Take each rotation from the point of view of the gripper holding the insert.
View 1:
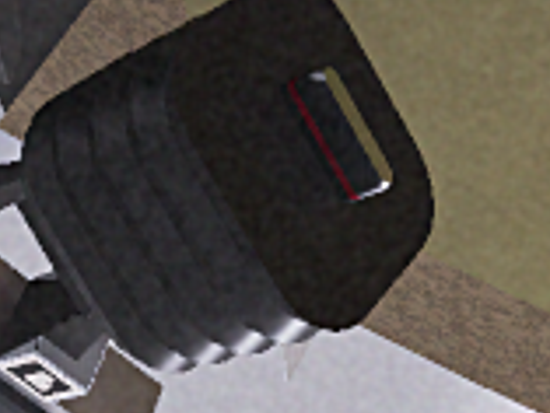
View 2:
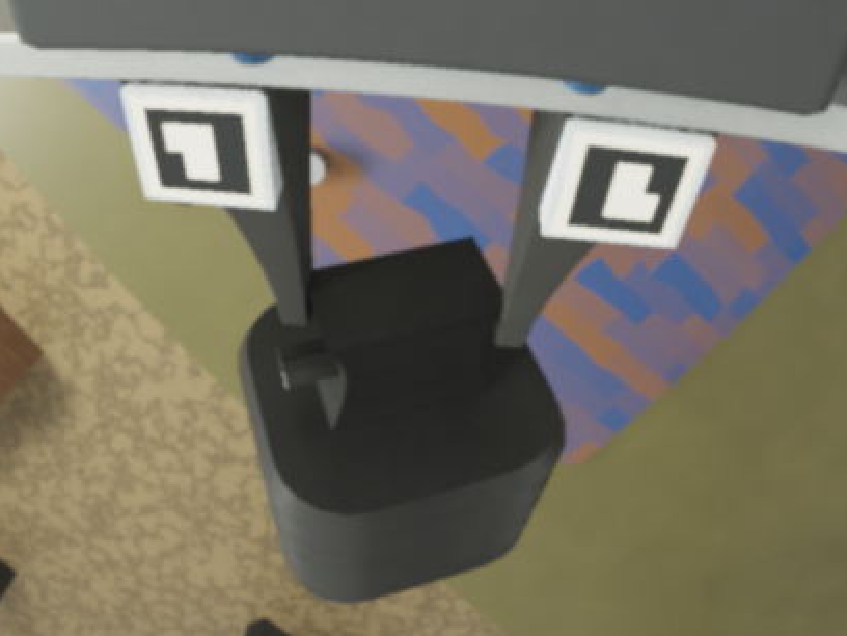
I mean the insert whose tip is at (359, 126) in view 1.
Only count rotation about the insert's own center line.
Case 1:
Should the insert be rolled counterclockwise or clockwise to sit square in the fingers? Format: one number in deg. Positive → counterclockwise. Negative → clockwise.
-23.8
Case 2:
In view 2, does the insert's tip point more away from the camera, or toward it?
away
